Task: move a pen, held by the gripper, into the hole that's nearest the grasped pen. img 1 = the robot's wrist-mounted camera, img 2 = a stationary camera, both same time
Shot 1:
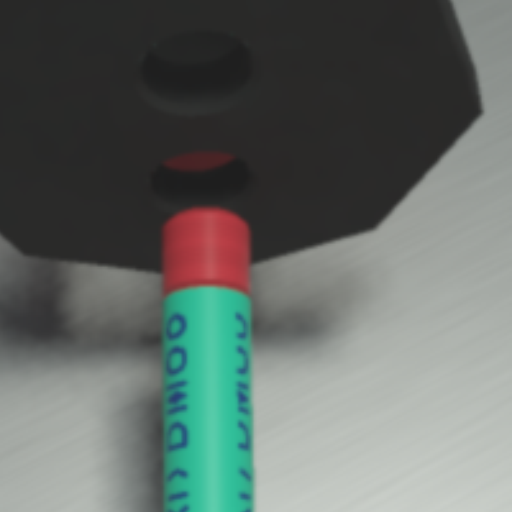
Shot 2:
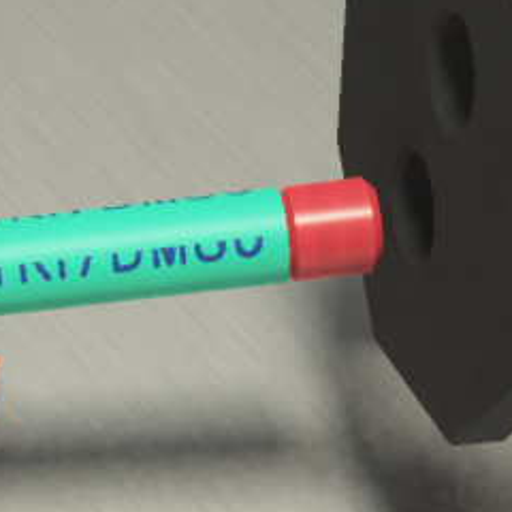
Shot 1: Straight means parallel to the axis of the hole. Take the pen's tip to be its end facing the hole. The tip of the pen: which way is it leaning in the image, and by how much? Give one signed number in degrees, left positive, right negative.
-4°
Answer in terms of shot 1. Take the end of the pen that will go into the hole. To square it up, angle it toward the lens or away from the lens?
Away from the lens
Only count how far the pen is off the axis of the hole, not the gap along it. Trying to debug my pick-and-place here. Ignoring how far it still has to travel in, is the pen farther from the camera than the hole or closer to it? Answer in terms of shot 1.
Farther
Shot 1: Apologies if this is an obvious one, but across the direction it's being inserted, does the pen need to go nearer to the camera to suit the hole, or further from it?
nearer
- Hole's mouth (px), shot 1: [201, 185]
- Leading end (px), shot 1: [205, 223]
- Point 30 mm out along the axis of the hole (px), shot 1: [222, 417]
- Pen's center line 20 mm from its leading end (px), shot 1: [207, 383]
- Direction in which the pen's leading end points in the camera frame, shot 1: [-0.02, -0.98, 0.19]
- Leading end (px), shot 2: [374, 224]
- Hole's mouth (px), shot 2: [412, 206]
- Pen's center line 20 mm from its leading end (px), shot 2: [189, 245]
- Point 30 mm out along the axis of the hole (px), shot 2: [140, 231]
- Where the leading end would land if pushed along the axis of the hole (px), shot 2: [409, 220]
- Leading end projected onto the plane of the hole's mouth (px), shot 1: [202, 195]
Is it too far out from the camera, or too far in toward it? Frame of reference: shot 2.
Too far out from the camera, 1 mm.
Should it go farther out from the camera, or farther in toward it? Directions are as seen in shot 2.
Farther in toward the camera, 1 mm.
